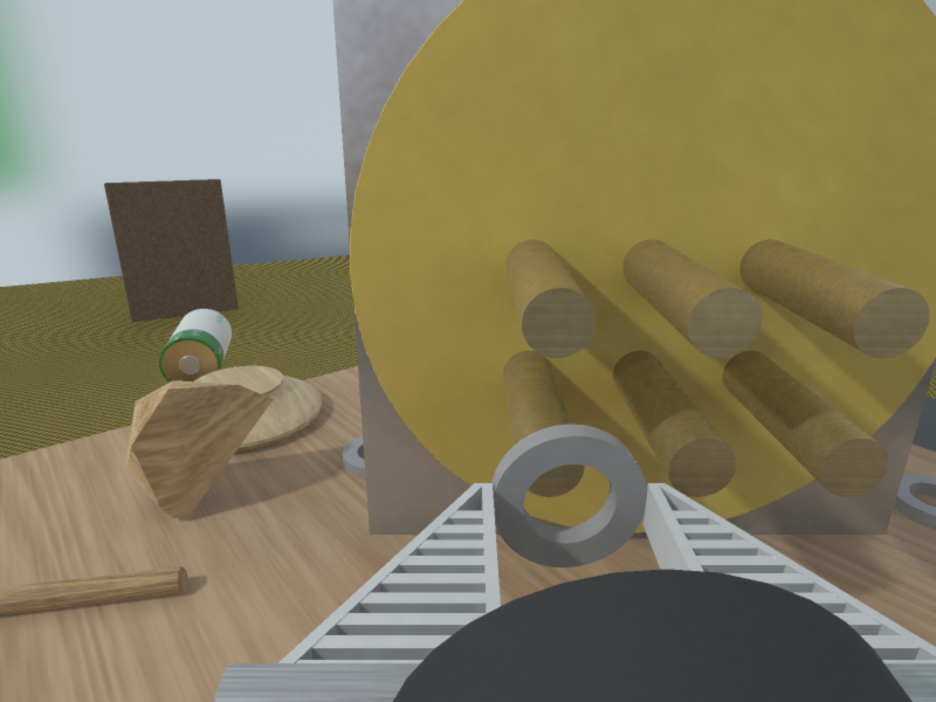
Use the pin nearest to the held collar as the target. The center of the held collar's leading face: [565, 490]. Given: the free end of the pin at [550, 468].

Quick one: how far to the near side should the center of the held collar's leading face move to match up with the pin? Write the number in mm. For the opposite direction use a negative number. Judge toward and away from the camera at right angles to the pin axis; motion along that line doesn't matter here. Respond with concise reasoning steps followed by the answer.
Leading end at [565, 490], pin at [550, 468]
Gap along the axis ≈ 11.2 mm
Pushed straight on, it lands at [558, 463]
Its miss has a component of 2.8 px to the near side
Scale that way ≈ 3.59 px/mm
Offset = 2.8 / 3.59 = 0.8 mm
Answer: -0.8
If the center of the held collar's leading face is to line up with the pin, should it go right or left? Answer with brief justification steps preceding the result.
Leading end at [565, 490], pin at [550, 468]
Gap along the axis ≈ 11.2 mm
Pushed straight on, it lands at [558, 463]
Its miss has a component of 8.3 px right
Scale that way ≈ 4.16 px/mm
Offset = 8.3 / 4.16 = 2.0 mm
Answer: Left
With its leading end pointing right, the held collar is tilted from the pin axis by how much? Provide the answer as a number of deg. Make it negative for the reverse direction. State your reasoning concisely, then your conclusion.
Leading end at [565, 490]
10 mm back along its center line: [574, 517]
If it were straight, that would be at [572, 517]
The difference has a component of 2.0 px right
At about 4.84 px/mm, that's 2.0 / 4.84 = 0.4 mm
Its tail end leans asin(0.4 / 10) = 2° that way, so its leading end points left
Answer: -2
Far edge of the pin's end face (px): [557, 496]
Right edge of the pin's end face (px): [583, 460]
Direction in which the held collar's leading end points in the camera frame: [-0.04, -0.35, 0.93]
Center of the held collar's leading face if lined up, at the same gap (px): [557, 495]
